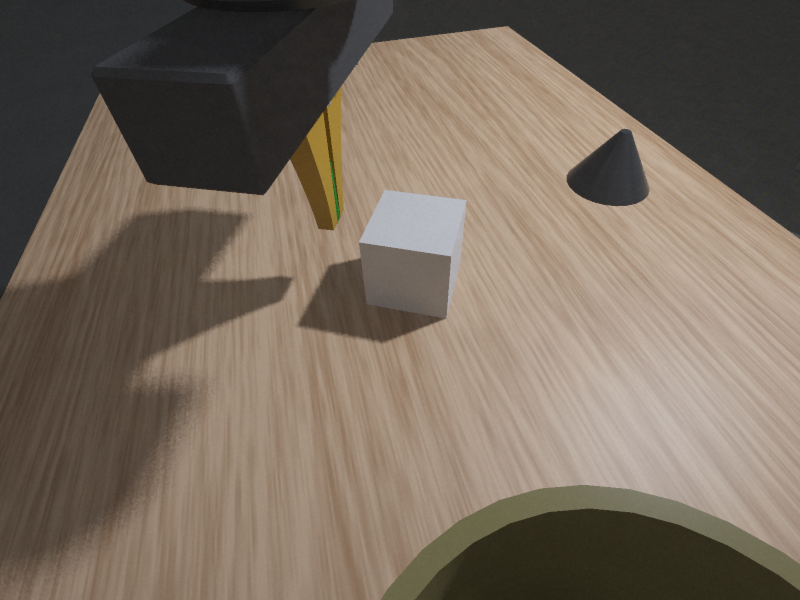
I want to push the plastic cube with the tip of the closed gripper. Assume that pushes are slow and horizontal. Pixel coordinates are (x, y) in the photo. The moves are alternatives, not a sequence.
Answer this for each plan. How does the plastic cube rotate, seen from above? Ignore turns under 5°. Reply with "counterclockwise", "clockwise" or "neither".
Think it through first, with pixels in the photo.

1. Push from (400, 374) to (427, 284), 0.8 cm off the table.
Center of mass: (415, 253)
Looking along the push, its line passes 0.7 cm right of the center of mass.
Pushing on the right turns it counterclockwise.
Answer: counterclockwise

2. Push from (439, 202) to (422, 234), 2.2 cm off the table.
Center of mass: (415, 253)
The line of the push goes through the center of mass.
That leaves almost no lever to turn it.
Answer: neither
